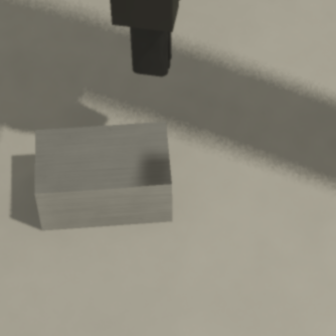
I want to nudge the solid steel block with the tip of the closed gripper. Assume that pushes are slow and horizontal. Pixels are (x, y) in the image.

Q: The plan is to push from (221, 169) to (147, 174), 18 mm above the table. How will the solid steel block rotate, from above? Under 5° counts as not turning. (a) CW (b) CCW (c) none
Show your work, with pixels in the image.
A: In the image, it goes mostly left.
The center of mass is at (104, 176).
The push's line passes through the center of mass.
Pushing left, through the center of mass, slides it with almost no turn.
Answer: c
